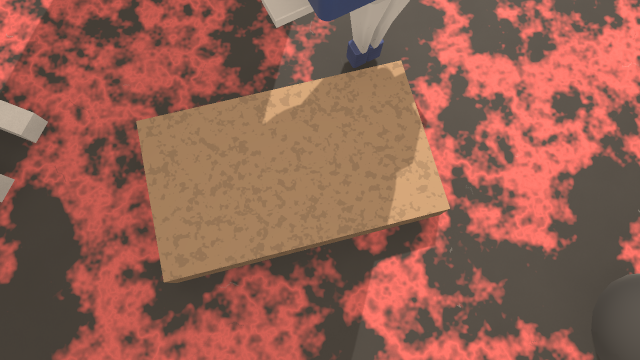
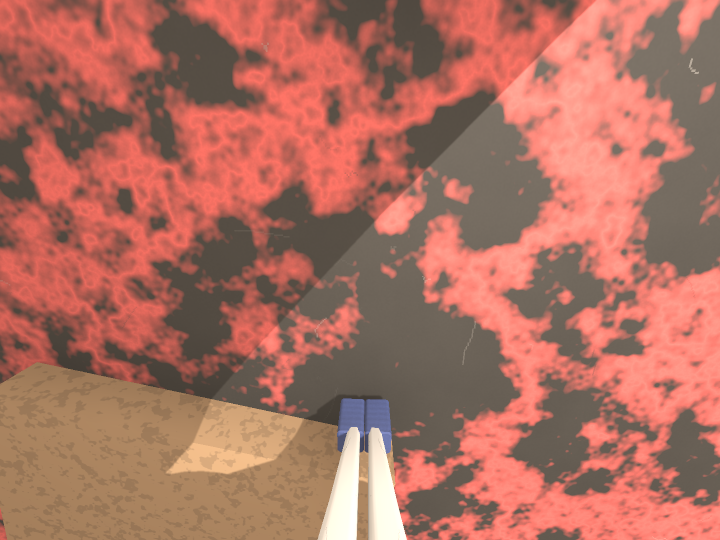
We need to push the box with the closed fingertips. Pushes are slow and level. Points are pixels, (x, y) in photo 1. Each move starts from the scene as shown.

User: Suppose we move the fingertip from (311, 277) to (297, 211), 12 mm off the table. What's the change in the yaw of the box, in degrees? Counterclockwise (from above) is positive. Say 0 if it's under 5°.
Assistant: 0

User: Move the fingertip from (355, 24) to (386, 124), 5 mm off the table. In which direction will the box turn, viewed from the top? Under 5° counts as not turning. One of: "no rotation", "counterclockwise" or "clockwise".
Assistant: clockwise

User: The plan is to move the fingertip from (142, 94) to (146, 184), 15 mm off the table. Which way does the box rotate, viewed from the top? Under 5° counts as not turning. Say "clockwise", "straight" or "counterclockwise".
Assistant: counterclockwise

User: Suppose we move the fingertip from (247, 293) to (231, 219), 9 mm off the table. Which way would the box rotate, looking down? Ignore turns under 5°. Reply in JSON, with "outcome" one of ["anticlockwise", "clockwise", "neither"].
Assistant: {"outcome": "clockwise"}

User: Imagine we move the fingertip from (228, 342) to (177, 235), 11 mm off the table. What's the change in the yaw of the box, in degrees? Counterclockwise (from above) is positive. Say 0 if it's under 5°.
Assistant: -16

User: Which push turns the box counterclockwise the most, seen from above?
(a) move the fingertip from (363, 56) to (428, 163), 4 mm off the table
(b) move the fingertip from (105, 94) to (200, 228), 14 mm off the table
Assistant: (b)
